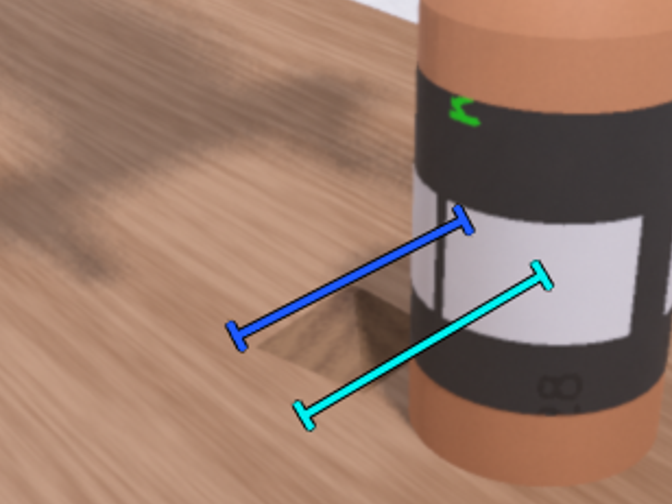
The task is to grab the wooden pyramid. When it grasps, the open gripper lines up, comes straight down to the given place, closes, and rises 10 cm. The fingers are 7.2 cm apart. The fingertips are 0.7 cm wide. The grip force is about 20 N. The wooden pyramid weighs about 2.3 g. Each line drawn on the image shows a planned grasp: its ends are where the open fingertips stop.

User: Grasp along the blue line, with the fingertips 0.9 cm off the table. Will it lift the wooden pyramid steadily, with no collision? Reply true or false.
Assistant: false
